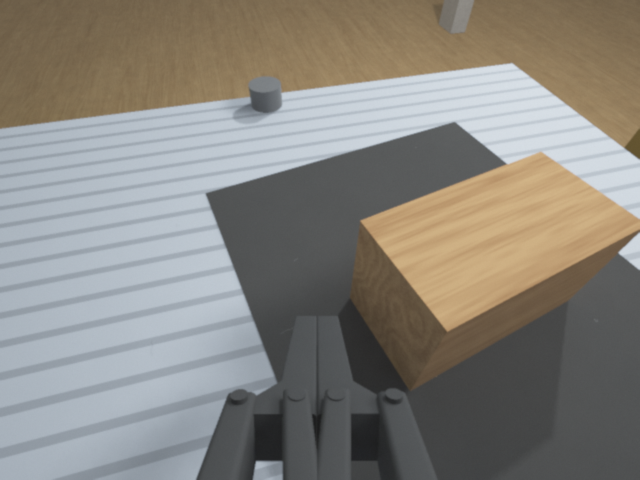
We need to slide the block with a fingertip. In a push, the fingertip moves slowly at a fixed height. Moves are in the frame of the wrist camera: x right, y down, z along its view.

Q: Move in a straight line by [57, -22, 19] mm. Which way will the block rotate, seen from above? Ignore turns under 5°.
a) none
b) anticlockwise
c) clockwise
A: a

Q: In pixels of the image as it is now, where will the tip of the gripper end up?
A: [440, 273]

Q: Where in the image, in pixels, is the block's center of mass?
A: [478, 266]

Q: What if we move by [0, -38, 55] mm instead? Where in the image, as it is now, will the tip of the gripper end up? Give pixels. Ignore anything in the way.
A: [318, 240]
